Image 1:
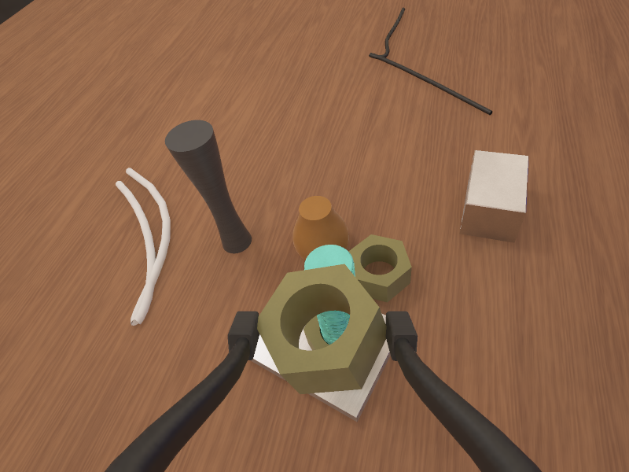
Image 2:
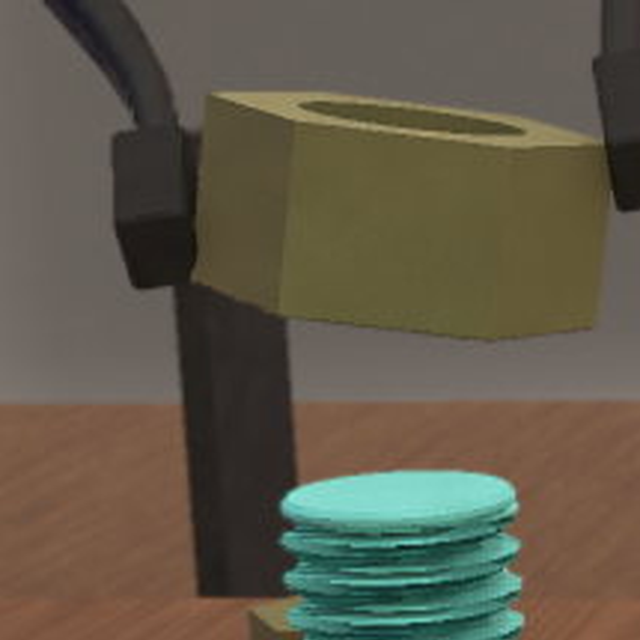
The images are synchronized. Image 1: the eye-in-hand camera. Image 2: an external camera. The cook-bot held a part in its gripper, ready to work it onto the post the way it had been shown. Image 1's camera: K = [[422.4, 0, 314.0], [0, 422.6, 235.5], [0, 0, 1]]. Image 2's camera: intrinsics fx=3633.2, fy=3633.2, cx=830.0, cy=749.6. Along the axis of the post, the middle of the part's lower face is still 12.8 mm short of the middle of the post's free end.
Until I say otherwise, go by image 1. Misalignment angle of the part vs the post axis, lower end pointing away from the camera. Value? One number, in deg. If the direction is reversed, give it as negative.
-2

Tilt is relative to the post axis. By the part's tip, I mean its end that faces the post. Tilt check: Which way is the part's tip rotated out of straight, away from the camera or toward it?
The tip is rotated 2° toward the camera.

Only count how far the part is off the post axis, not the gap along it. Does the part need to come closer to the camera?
No.

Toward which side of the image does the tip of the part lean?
Right
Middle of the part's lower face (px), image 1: (330, 340)
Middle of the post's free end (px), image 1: (328, 263)
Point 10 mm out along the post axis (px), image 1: (326, 251)
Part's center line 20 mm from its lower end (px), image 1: (314, 315)
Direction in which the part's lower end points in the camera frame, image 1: [0.29, 0.60, 0.75]
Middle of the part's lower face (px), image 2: (394, 305)
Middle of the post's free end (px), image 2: (397, 491)
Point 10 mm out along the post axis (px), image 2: (391, 390)
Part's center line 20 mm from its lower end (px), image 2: (412, 122)
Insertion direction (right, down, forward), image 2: [0.03, 0.97, 0.25]
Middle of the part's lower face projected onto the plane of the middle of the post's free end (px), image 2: (401, 420)
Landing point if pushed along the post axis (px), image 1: (333, 353)
